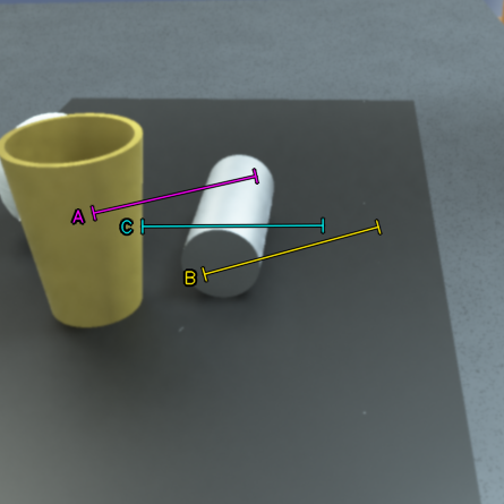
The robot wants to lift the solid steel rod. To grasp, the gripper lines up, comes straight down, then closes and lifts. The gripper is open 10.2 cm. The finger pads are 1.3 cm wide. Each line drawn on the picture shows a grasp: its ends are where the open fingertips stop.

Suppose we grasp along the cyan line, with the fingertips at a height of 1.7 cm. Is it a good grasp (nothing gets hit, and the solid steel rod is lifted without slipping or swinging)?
Yes.
